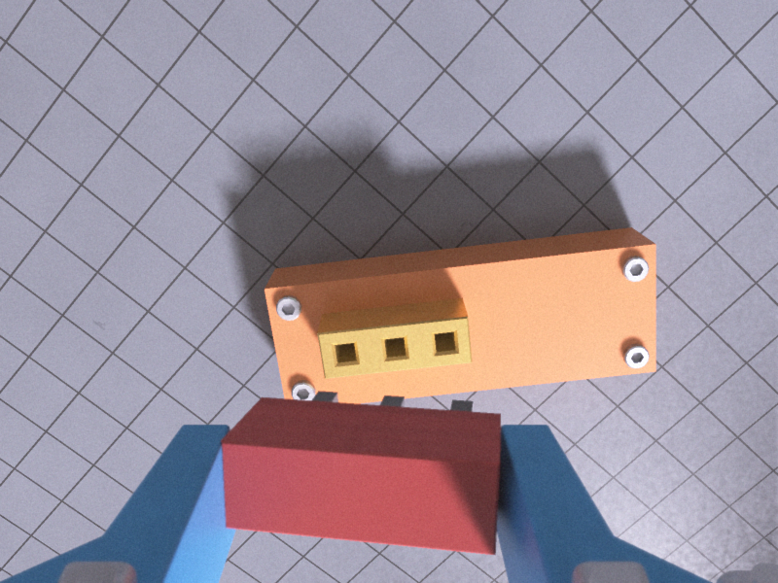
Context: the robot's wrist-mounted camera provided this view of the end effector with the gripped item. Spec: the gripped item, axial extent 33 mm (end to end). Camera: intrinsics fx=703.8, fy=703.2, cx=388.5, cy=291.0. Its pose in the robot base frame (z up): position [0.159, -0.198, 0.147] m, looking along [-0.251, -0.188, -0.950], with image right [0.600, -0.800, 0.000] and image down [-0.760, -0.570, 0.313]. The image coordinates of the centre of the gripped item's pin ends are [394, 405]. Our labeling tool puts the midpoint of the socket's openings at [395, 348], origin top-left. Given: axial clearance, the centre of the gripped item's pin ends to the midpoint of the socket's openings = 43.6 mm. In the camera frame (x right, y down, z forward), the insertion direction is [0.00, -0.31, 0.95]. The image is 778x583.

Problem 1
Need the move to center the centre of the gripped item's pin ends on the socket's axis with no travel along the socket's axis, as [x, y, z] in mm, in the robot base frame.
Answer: [-5.7, -5.0, 0.0]

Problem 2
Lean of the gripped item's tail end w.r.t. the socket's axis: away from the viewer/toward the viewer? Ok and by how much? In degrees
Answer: Toward, 6°

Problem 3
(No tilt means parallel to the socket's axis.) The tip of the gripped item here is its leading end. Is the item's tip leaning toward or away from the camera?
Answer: It's leaning away from the camera.

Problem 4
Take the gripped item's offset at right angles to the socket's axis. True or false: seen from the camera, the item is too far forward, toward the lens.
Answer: True

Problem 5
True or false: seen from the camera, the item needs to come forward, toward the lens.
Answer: False

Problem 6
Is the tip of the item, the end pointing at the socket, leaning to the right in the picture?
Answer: Yes

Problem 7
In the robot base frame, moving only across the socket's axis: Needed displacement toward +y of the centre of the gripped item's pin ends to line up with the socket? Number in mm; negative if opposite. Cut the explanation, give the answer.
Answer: -5.0

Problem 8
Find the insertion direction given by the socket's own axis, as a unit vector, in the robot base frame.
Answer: [0.00, 0.00, -1.00]

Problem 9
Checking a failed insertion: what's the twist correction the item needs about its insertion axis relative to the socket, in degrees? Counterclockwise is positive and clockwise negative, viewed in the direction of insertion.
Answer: 7°

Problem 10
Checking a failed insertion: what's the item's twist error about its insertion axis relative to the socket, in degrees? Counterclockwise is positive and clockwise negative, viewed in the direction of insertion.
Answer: -7°

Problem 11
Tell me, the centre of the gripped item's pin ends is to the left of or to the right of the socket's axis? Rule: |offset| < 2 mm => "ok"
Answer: ok

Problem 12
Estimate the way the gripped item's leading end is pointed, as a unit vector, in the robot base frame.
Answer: [0.02, -0.19, -0.98]
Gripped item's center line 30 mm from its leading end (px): [360, 486]
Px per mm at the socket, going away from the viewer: 3.9
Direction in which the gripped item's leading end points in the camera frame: [0.16, -0.21, 0.96]
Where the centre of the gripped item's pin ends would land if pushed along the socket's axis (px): [393, 319]
